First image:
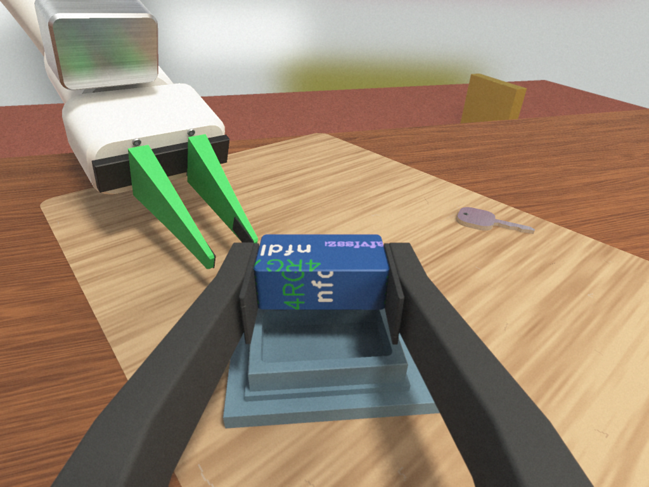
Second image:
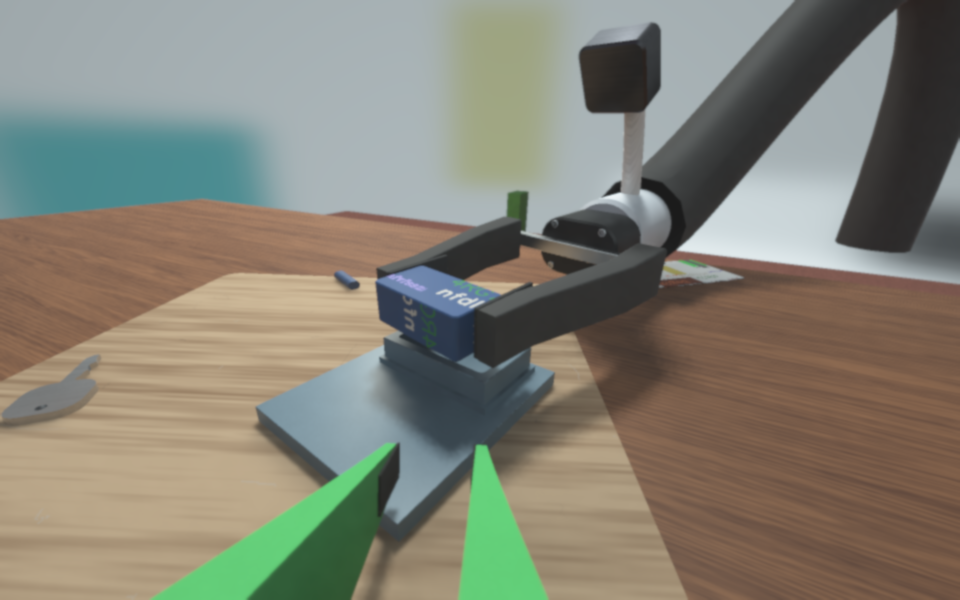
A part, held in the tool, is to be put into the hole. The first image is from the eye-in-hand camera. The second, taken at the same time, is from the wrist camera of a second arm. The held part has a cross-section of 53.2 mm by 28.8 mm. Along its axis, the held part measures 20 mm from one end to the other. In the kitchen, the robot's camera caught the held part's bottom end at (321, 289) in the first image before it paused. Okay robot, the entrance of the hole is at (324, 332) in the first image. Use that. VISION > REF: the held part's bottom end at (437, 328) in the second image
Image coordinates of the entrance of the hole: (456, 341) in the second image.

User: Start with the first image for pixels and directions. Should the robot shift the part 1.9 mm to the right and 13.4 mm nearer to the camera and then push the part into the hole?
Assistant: No. Swing the part's rear end 3 degrees nearer to the camera, pivoting on its lower end. Roll it 6 degrees anticlockwise, as seen from its rear end. Then make that move, and guide it straight in.
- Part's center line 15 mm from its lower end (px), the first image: (321, 260)
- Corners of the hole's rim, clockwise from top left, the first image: (262, 311), (378, 306), (393, 355), (260, 363)
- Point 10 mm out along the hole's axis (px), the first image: (325, 315)
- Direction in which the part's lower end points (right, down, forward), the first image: [0.01, 0.86, 0.52]
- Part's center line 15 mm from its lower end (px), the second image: (436, 298)
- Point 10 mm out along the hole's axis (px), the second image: (456, 323)
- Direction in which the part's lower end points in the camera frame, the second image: [-0.01, 0.91, 0.42]
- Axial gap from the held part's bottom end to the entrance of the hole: 13.0 mm
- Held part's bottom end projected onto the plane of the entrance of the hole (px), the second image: (438, 352)
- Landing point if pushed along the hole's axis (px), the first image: (320, 310)
